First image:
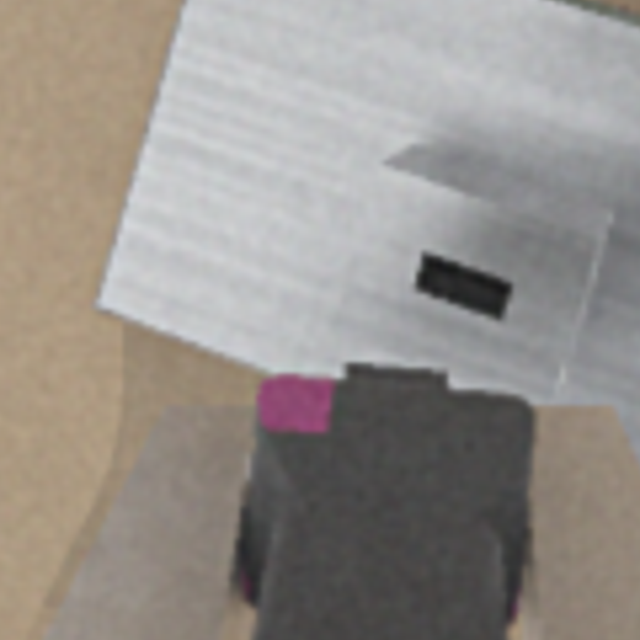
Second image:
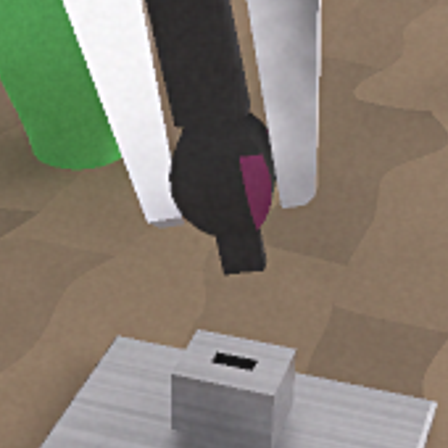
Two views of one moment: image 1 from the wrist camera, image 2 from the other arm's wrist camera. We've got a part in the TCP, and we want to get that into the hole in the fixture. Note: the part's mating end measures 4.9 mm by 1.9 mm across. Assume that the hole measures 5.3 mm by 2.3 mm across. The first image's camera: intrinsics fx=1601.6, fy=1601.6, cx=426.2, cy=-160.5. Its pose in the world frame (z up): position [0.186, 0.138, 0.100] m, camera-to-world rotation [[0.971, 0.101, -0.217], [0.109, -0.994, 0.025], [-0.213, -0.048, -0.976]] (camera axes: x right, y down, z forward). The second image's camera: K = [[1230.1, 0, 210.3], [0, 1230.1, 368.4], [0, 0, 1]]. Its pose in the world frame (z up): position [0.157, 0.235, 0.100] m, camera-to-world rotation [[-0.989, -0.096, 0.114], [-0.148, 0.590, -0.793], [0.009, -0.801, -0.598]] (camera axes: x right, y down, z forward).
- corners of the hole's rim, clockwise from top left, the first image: (423,250), (514,282), (502,322), (412,289)

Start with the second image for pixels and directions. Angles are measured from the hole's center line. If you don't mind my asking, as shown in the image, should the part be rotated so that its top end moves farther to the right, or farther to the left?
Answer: Its top end should move 12° farther to the right.

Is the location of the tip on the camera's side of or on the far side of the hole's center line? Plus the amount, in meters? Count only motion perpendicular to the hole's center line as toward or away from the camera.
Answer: 0.002 m to the far side

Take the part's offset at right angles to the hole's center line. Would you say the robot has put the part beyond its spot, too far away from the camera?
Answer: Yes
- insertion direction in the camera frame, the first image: [0.21, 0.05, 0.98]
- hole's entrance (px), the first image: (462,286)

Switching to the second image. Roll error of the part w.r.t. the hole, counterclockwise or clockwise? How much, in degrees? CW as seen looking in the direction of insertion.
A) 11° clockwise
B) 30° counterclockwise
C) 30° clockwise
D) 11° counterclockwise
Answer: D

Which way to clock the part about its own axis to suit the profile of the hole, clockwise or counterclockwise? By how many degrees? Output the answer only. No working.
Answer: 11° clockwise
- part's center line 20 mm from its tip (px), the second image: (211,107)
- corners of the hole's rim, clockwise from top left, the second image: (216,352), (258,360), (252,371), (210,362)

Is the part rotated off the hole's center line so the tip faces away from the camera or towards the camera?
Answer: towards
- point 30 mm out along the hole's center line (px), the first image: (306,469)
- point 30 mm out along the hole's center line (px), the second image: (240,133)
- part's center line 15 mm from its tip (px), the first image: (387,524)
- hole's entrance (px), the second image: (234,361)
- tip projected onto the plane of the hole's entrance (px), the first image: (444,324)
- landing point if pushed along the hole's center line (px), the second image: (243,351)
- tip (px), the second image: (245,269)

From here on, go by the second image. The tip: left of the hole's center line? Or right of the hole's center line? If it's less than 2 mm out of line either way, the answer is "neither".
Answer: neither

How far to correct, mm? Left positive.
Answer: 1 mm
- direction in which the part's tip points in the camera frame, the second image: [0.20, 0.83, 0.52]
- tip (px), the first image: (394,385)

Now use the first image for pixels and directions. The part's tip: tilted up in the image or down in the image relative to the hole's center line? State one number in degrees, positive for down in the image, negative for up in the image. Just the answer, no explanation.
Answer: -4

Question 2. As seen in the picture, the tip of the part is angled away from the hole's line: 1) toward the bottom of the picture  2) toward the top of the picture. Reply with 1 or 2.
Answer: 2
